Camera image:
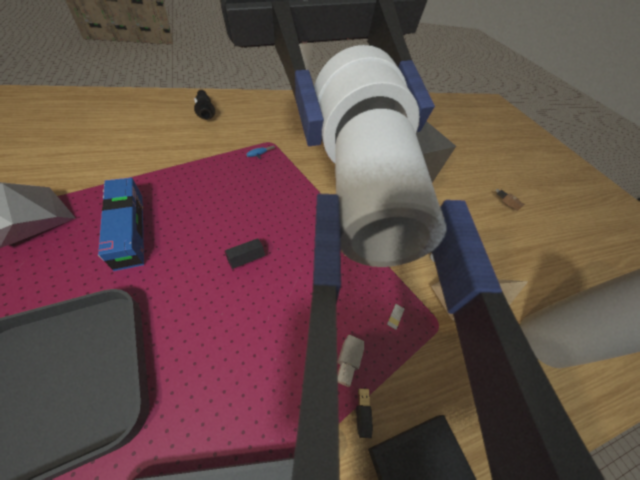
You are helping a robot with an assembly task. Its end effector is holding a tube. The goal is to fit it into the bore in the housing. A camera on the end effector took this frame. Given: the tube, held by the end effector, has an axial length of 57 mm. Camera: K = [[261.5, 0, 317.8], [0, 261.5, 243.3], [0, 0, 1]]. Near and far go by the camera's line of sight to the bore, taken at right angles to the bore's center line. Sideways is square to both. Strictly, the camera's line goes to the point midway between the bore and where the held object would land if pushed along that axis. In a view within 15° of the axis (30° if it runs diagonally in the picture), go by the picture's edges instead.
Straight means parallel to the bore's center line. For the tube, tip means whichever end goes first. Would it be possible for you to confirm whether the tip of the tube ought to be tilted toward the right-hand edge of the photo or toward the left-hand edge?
It ought to be tilted toward the left-hand edge.

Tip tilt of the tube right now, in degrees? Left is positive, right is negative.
-7°

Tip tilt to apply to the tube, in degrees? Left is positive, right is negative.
+7°

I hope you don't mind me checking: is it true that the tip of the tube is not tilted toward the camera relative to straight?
Yes

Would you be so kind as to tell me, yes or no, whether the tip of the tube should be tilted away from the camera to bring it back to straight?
No

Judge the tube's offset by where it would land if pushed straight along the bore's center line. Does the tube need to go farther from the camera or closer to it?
Farther from the camera, by 3 mm.

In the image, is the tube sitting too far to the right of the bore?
No
